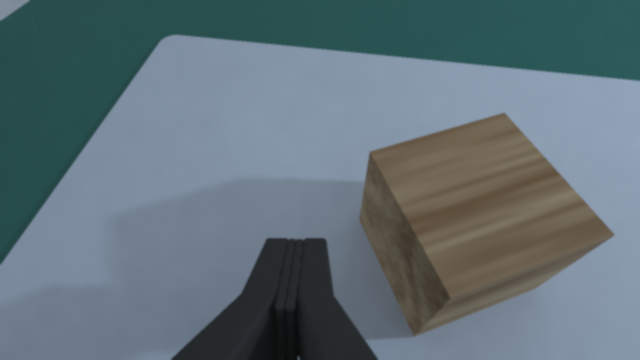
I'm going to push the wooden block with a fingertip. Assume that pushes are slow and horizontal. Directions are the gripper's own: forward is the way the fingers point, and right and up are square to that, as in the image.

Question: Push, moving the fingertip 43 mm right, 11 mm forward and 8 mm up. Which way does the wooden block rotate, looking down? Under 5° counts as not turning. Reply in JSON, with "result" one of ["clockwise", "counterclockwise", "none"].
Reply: {"result": "none"}

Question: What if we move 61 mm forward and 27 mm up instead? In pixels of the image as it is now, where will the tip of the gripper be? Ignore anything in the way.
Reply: [306, 141]

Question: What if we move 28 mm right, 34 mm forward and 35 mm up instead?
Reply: [376, 137]

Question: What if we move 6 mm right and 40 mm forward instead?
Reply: [318, 213]

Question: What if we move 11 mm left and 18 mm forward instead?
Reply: [270, 238]
